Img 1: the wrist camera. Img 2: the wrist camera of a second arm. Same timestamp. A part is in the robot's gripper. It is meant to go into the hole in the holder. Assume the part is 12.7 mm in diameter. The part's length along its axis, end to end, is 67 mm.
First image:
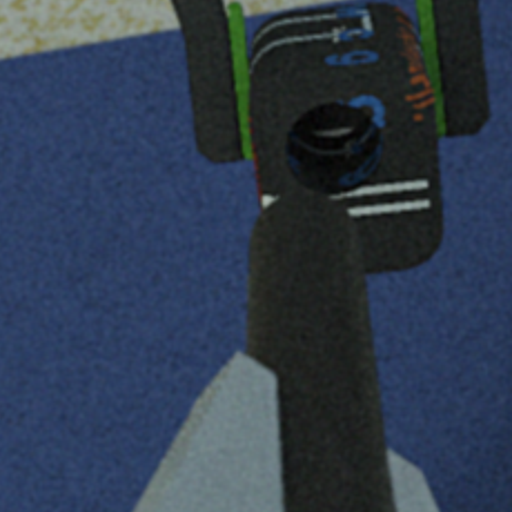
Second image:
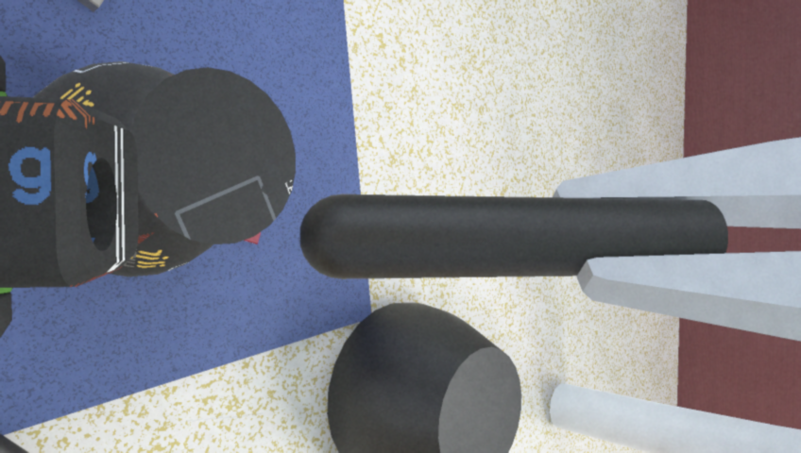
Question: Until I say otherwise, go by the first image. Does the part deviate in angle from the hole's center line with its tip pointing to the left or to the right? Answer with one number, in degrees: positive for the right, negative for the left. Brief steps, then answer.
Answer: Tip at (304, 223)
50 mm back along its center line: (315, 470)
If it were straight, that would be at (315, 470)
The difference has a component of 0.0 px to the left
At about 11.64 px/mm, that's 0.0 / 11.64 = 0.0 mm
Its back end leans asin(0.0 / 50) = 0° that way
Final answer: 0
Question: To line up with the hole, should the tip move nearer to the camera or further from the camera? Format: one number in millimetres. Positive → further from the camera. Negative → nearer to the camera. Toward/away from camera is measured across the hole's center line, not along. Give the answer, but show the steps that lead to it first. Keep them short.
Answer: The first image: tip at (304, 223), hole at (334, 150)
The second image: tip at (299, 236), hole at (103, 204)
Let g be the gap along the axis, d the offset away from the first image's camera, and s the offset to the right in the first image
s ≈ -4.4 mm
In the first image it looks 8.0 mm out along the axis: 0.38 g + 0.93 d + 0.03 s = 8.0
In the second image it looks 25.4 mm out along the axis: 0.95 g + 0.3 d + 0.01 s = 25.4
Solving: g = 27.6 mm, d = -2.5 mm
Final answer: 2.5
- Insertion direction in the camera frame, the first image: [-0.04, -0.50, 0.87]
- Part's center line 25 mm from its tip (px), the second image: (463, 236)
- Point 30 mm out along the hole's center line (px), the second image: (317, 207)
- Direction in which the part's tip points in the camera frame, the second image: [-0.98, 0.00, -0.19]
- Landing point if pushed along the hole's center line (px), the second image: (97, 236)
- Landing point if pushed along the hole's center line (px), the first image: (300, 135)
